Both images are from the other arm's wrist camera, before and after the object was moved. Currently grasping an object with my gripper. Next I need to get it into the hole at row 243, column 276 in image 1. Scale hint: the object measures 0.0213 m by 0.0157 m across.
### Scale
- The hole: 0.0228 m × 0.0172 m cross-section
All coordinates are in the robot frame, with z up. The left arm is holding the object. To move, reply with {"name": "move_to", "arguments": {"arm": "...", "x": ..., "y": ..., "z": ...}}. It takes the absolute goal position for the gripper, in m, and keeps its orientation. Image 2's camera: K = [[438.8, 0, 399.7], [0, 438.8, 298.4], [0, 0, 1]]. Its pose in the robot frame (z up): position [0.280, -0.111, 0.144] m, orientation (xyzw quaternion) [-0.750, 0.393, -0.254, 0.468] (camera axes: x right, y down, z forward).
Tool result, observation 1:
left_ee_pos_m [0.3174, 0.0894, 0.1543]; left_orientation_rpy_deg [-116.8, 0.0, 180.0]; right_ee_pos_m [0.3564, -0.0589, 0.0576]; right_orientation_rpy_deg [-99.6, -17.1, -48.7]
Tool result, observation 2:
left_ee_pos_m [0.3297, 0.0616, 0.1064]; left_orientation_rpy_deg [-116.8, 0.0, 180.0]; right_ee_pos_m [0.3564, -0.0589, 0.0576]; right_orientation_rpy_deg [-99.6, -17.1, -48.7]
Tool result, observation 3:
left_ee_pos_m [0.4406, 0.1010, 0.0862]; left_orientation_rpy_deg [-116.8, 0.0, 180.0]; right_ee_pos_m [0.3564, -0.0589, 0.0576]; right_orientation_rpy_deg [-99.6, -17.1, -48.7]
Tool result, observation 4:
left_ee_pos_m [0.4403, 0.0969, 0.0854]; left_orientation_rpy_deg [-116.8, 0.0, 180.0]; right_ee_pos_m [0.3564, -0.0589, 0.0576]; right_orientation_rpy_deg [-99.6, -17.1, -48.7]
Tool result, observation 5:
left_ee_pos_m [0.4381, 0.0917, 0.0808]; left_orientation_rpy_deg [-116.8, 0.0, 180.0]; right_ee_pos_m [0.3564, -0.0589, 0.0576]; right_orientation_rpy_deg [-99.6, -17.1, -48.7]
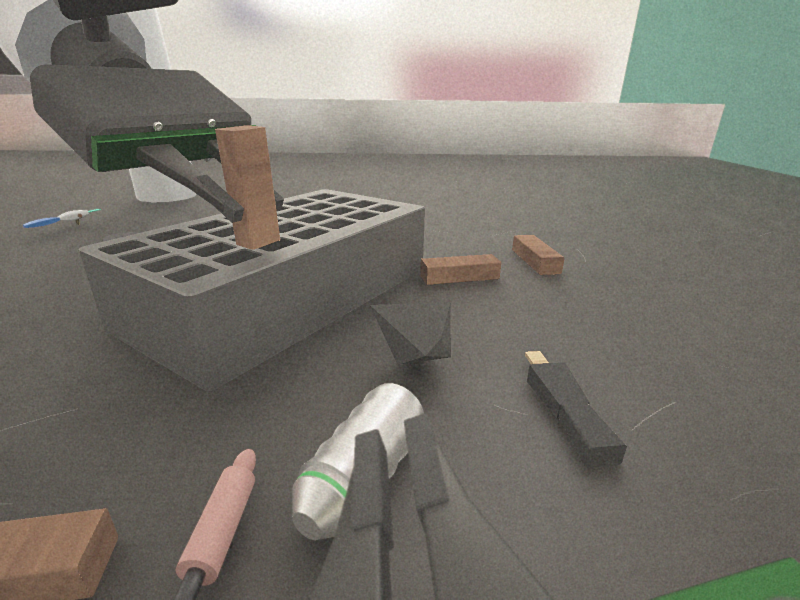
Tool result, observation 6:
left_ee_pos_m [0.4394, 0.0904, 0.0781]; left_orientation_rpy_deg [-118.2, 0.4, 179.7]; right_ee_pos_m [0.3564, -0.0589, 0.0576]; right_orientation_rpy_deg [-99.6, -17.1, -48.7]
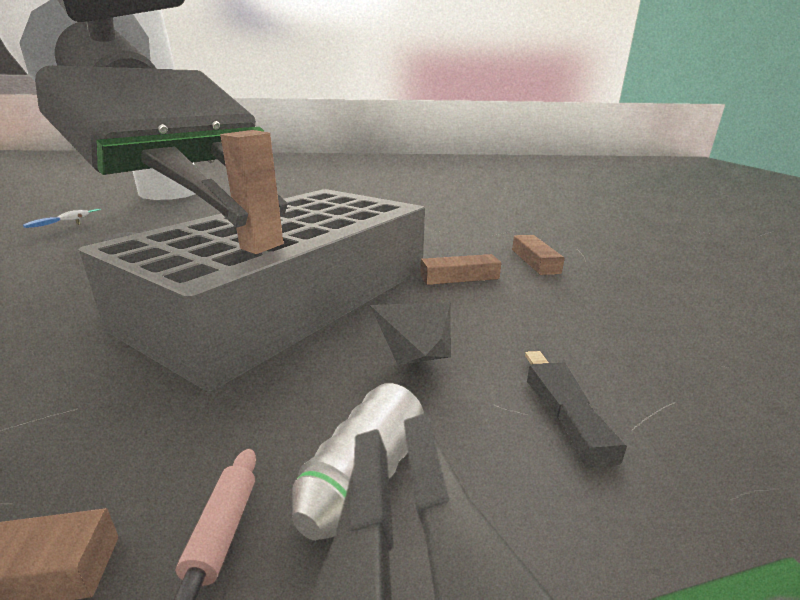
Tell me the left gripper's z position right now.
0.0781 m
